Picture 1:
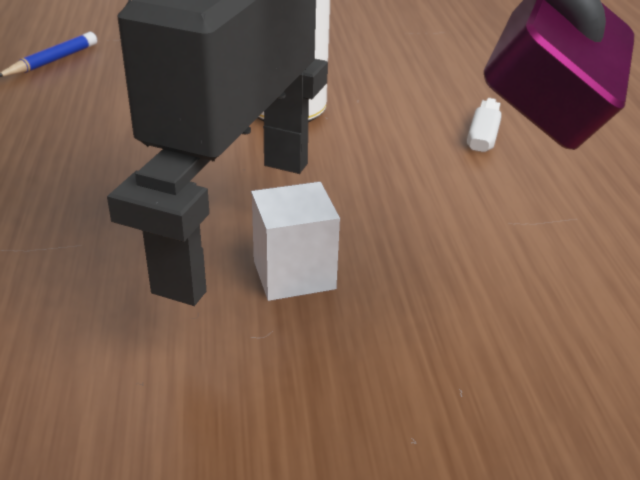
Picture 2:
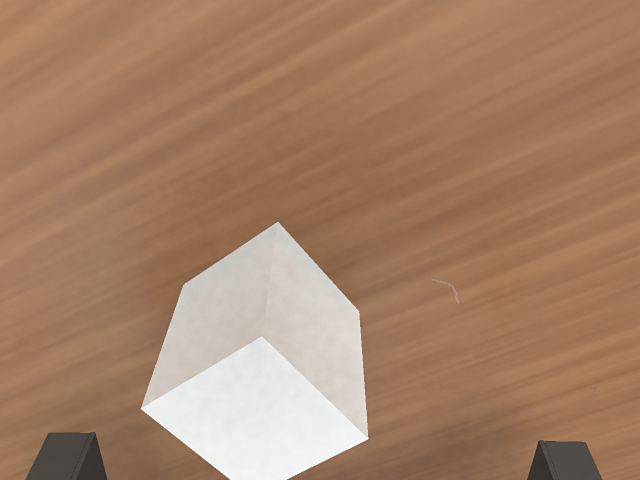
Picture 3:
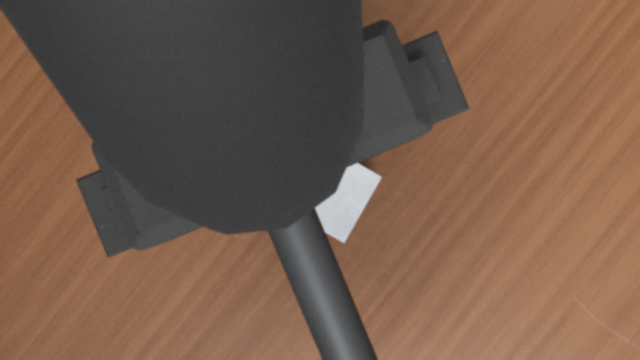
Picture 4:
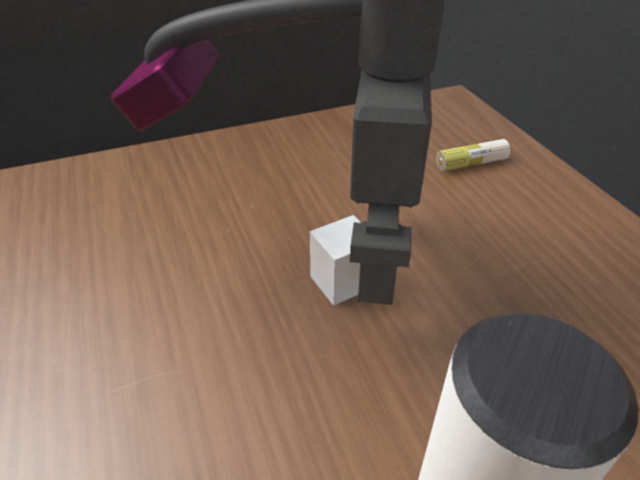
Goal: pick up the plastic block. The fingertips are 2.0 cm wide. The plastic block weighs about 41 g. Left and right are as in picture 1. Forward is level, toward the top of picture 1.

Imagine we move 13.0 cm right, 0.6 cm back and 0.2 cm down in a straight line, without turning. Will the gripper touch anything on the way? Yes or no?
No
